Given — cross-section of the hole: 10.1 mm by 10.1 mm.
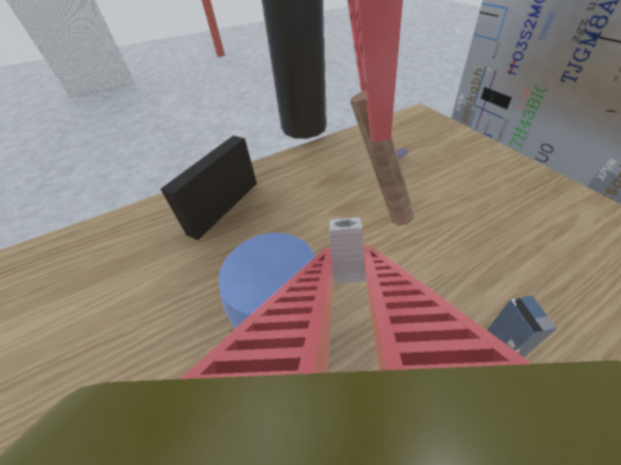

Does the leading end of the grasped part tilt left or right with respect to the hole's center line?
Right
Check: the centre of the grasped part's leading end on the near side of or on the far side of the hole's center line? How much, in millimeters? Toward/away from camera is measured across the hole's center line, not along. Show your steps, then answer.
Leading end at [403, 217], hole at [345, 223]
Gap along the axis ≈ 2.4 mm
Pushed straight in, it lands at [403, 222]
Its miss has a component of 2.3 px to the near side
Scale that way ≈ 0.71 px/mm
Offset = 2.3 / 0.71 = 3.2 mm
Final answer: Near side, 3.2 mm
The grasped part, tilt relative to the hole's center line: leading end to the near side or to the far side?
Far side
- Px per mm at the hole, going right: 2.1
